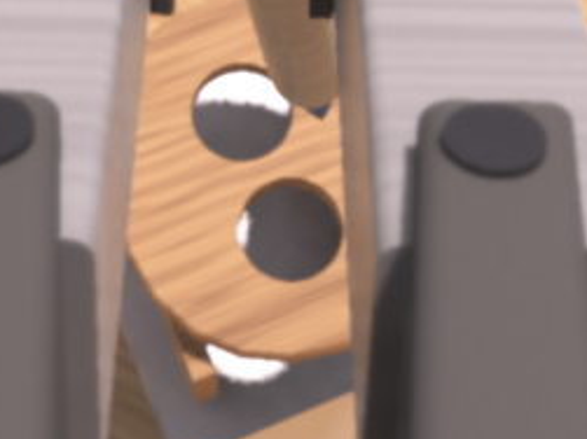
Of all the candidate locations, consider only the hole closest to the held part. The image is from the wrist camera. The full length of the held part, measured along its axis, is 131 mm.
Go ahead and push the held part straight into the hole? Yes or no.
No. Swing the held part's tail end 7 deg to the right, pivoting on its leading end. Then push it straight in.

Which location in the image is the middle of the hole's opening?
(291, 229)

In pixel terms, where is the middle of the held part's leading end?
(321, 116)

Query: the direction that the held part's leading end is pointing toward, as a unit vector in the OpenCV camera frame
[0.10, 0.46, 0.88]

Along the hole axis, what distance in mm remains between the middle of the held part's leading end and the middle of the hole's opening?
Unclear when looking along the axis: probably 43 to 66 mm. A side view would settle it.

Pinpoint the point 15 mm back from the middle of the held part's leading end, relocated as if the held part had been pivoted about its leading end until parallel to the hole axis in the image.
(329, 68)

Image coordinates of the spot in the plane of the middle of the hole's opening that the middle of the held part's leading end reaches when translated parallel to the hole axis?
(302, 233)

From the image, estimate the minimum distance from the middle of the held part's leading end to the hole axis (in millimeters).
1.5
